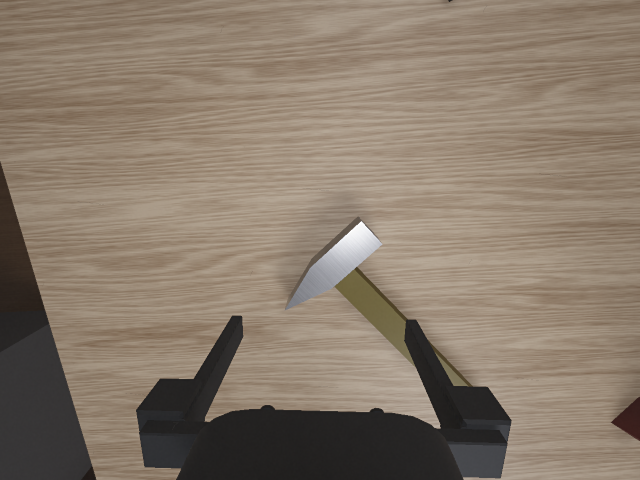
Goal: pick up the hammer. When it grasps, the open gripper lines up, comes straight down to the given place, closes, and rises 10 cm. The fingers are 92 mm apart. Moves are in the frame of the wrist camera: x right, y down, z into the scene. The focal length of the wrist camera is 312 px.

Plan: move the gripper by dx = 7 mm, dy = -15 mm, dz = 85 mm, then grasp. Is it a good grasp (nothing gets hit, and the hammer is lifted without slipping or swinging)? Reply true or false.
false
